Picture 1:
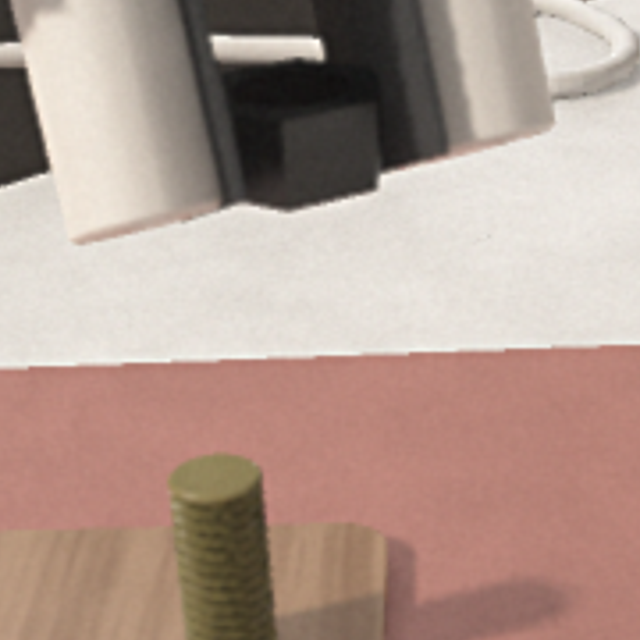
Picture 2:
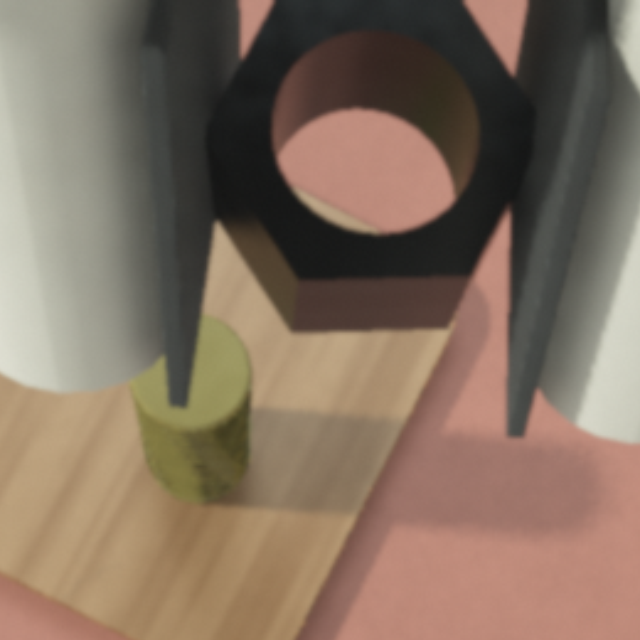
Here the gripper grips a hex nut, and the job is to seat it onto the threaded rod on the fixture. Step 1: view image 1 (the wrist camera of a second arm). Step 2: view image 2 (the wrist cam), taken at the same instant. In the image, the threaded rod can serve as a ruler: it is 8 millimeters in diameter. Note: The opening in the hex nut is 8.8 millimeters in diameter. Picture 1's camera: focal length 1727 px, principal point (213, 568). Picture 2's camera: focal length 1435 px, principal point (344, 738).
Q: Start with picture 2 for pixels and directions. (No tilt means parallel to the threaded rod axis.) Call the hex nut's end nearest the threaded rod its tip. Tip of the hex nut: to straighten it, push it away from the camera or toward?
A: Toward

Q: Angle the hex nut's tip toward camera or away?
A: toward

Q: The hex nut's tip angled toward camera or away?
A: away

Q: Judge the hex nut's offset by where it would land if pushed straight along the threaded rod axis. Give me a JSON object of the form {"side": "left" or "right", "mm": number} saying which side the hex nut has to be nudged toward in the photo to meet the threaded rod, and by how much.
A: {"side": "left", "mm": 9}

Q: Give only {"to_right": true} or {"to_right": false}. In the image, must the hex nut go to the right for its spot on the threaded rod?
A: {"to_right": false}
